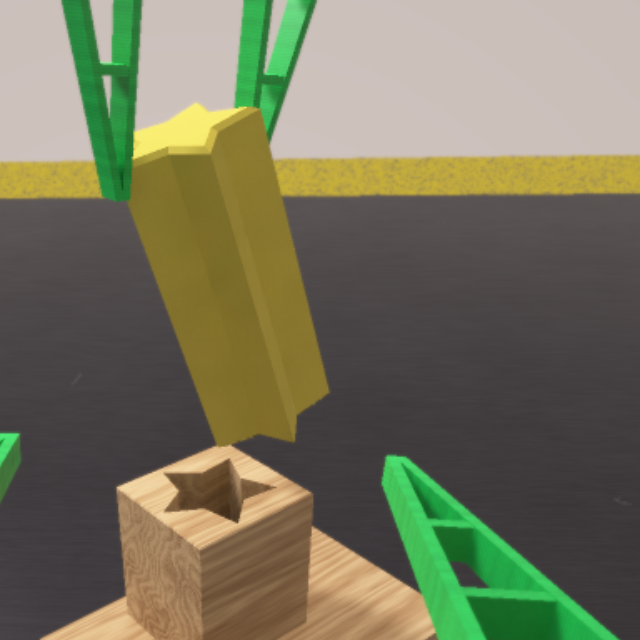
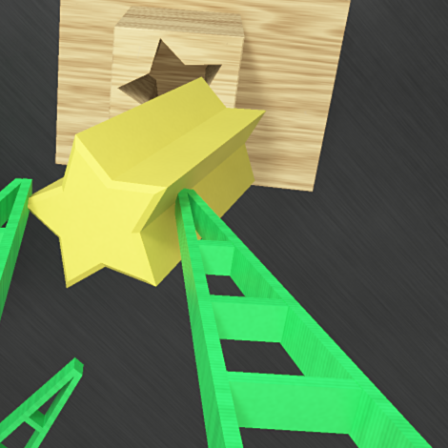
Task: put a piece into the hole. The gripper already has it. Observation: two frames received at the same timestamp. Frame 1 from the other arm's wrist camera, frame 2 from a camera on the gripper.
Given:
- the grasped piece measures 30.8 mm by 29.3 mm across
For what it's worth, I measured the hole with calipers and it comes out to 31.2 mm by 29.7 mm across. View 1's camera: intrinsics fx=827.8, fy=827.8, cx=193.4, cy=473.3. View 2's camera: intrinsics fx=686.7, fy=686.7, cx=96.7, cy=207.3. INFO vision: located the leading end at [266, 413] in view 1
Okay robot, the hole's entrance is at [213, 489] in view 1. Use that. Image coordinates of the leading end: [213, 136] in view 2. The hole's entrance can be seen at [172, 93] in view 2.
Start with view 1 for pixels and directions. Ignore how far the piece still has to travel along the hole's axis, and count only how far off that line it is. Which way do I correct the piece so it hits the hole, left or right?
left

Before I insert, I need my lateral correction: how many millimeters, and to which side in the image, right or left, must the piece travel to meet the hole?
13 mm, left

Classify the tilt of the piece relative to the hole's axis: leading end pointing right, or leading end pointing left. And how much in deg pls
Right, 15°

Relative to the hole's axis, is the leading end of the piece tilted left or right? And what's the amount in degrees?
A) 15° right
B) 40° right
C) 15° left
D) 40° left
A

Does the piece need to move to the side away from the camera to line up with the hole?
No

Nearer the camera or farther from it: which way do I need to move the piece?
Nearer the camera.

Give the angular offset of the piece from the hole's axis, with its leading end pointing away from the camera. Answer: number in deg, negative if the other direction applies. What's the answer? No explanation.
10

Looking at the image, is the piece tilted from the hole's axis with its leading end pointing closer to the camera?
No

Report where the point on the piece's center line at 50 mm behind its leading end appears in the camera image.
[210, 231]

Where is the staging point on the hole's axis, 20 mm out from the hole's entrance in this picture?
[212, 421]

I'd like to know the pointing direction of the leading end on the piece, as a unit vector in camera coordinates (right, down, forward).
[0.29, 0.73, 0.62]

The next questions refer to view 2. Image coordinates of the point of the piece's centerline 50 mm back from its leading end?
[139, 188]

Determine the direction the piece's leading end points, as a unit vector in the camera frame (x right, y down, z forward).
[0.45, -0.31, 0.84]

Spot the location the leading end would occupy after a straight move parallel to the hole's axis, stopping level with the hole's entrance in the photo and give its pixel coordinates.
[214, 115]

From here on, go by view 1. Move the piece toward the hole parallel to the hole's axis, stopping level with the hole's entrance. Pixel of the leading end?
[265, 481]
